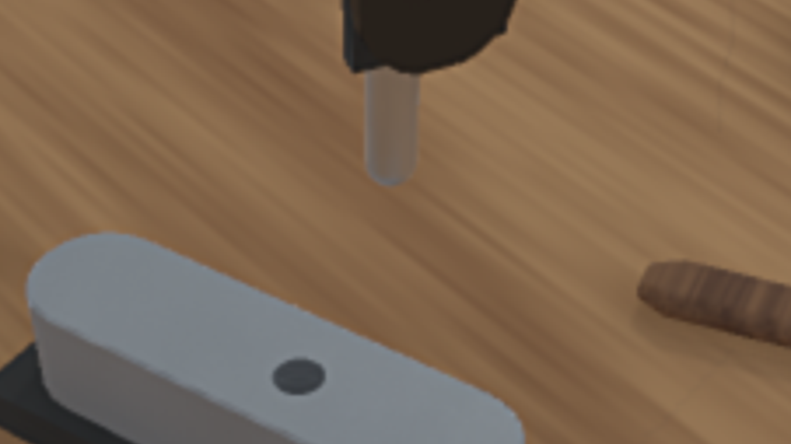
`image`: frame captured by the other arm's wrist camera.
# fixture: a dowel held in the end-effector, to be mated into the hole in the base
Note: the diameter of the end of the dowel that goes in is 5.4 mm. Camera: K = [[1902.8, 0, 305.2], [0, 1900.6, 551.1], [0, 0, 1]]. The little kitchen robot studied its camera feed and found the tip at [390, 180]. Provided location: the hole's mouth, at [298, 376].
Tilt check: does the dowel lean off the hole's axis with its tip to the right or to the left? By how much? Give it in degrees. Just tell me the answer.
1.4° left

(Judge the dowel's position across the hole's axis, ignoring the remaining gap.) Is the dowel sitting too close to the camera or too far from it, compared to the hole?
Too far

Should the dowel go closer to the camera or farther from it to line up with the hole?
Closer

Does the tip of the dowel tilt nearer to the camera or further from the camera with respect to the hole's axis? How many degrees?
0.5° nearer

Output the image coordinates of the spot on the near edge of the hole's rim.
[299, 395]

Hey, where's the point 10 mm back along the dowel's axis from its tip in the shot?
[392, 98]

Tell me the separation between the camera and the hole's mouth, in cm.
21.0 cm

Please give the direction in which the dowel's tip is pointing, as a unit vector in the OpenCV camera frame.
[0.02, 0.67, 0.74]

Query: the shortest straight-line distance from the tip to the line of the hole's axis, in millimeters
12.0
